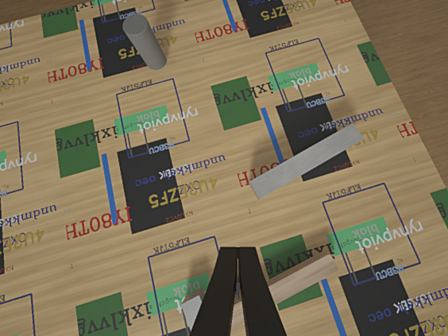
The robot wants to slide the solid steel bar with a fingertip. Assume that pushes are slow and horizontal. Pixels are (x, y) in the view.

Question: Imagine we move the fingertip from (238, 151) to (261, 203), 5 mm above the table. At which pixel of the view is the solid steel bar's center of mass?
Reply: (304, 161)

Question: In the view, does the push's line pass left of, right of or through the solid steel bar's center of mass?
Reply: Left of it

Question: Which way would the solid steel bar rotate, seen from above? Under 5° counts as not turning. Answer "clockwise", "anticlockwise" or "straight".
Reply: anticlockwise
